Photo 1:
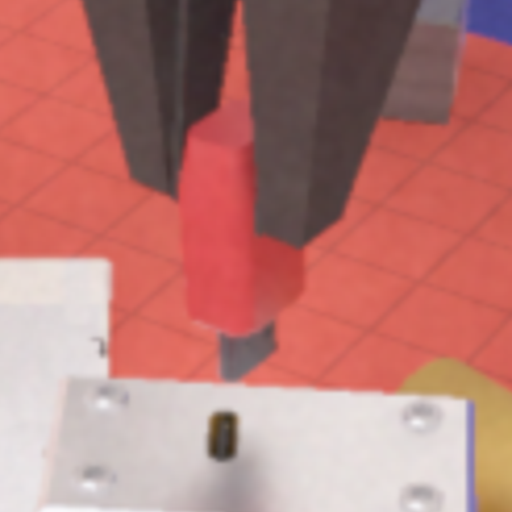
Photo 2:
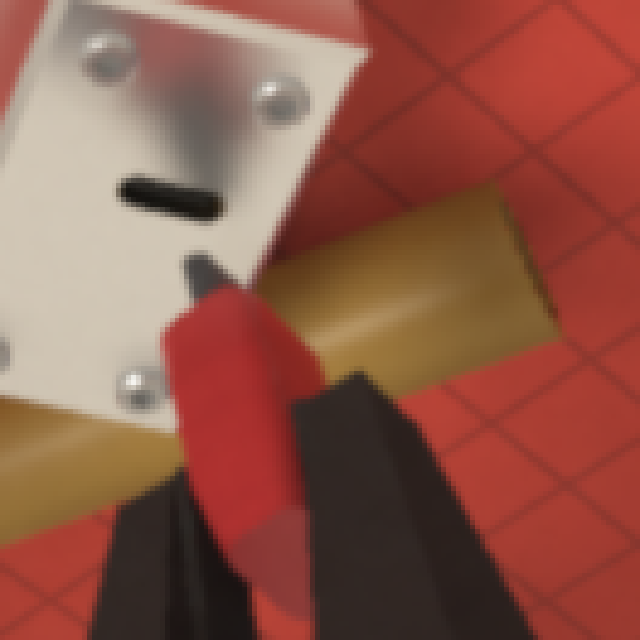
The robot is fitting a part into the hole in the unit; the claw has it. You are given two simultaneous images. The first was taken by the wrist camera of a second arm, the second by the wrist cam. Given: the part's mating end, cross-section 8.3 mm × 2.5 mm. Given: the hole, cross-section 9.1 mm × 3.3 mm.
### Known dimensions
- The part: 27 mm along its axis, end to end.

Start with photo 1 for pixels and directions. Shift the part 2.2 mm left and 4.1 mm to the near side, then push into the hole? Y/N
No. Tilt the part's back end 5° right and 2° to the near side, pivoting on its tip. Turn it 33° counterclockwise, as seen from its back end. Then make that move, and push it straight in.
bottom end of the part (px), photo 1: (249, 364)
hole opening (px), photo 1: (222, 435)
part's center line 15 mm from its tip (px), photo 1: (243, 232)
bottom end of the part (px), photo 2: (220, 284)
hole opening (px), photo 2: (171, 199)
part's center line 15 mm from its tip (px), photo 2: (261, 429)
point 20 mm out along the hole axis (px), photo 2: (200, 398)
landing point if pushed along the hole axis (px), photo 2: (211, 231)
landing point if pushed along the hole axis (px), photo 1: (246, 412)
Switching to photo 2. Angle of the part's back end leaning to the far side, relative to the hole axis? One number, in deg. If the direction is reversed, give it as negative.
-4
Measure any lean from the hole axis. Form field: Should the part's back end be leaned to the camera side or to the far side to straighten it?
The back end should be leaned 4° to the far side.
